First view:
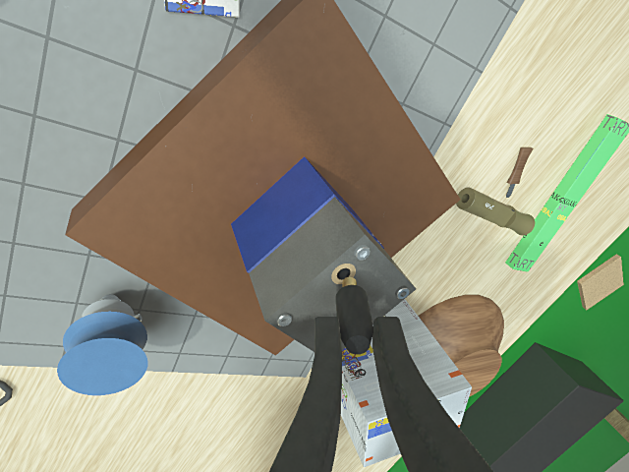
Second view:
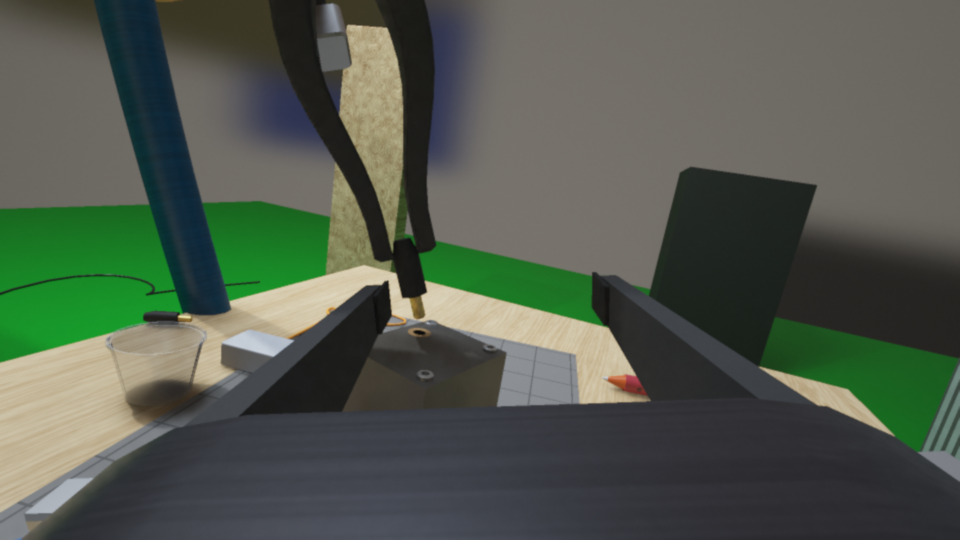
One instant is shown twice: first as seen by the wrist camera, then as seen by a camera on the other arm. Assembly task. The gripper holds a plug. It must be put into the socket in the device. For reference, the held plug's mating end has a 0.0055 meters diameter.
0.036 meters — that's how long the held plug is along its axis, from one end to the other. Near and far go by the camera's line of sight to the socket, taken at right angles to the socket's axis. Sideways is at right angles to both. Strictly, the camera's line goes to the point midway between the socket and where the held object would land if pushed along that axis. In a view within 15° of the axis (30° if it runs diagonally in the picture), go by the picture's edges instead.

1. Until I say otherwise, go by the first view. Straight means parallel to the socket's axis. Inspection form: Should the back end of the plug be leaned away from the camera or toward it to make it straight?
The back end should be leaned 16° away from the camera.

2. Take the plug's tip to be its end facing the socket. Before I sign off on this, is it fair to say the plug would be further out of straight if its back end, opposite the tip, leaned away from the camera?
No

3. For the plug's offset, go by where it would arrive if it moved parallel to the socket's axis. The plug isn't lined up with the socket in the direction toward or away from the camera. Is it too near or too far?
Too near

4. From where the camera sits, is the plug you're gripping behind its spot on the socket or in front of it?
In front

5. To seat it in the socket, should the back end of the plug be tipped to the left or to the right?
right
